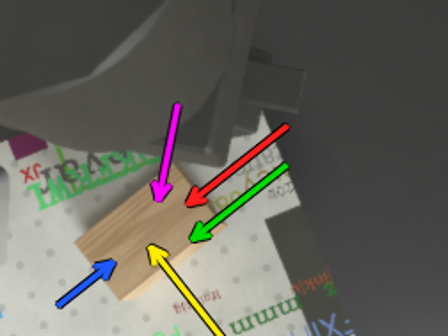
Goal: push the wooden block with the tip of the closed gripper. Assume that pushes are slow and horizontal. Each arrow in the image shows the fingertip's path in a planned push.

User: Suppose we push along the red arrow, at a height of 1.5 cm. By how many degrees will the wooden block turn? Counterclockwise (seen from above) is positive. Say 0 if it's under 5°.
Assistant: 0
